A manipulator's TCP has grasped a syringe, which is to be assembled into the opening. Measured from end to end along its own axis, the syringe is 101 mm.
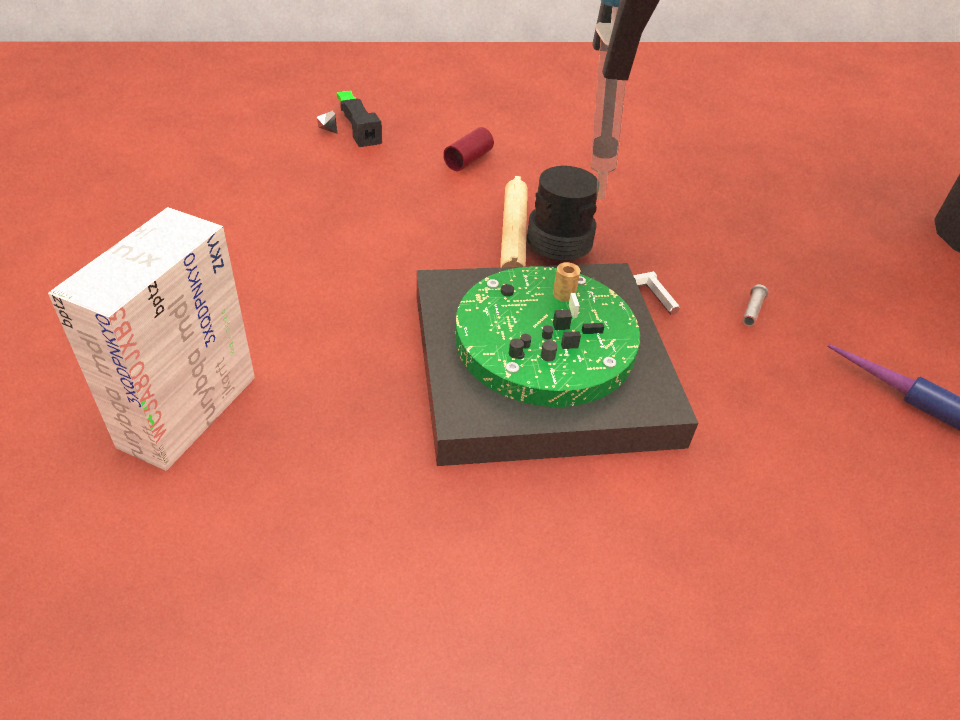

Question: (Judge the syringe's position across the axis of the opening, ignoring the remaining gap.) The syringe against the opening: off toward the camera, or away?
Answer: away

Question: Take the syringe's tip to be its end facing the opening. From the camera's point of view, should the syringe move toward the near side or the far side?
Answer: Toward the near side.

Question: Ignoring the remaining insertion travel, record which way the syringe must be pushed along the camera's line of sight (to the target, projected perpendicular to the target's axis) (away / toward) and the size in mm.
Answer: Toward, 27.4 mm

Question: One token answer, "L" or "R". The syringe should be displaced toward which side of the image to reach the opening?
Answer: L

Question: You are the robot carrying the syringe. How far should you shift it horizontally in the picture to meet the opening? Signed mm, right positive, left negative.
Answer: -9.4 mm

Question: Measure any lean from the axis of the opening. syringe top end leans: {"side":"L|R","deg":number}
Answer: {"side":"L","deg":5}

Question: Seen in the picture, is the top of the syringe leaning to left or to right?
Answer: left
